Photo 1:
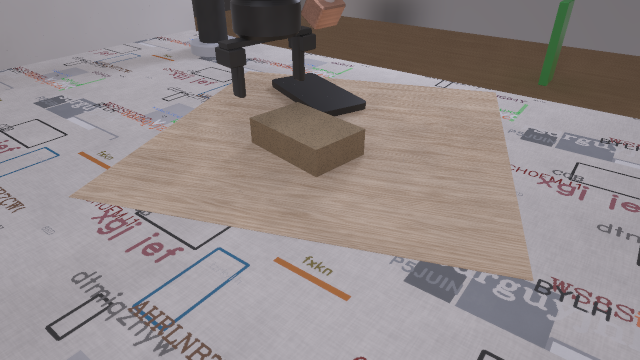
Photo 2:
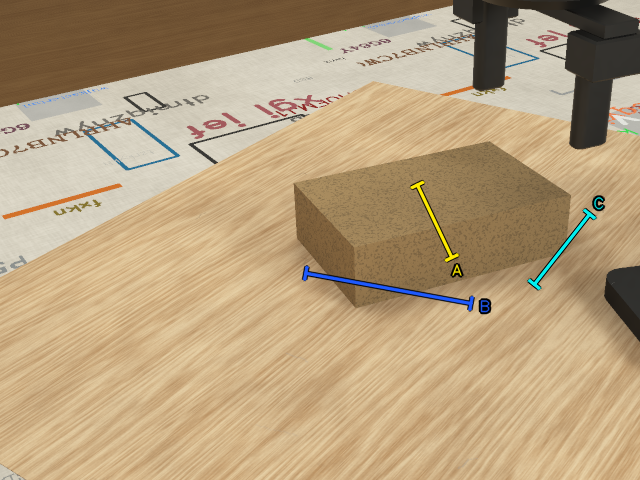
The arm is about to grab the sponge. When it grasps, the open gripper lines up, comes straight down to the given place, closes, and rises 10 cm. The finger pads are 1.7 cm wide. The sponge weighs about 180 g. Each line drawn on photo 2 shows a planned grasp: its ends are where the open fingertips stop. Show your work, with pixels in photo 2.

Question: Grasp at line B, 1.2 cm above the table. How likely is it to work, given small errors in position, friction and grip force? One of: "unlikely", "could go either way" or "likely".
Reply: Open fingertips: [305, 273] and [470, 303]
Way in: clear.
The fingers overlap it by 1.8 cm from their tips.
They only catch its edge, so the first finger pushes it aside.
Answer: unlikely
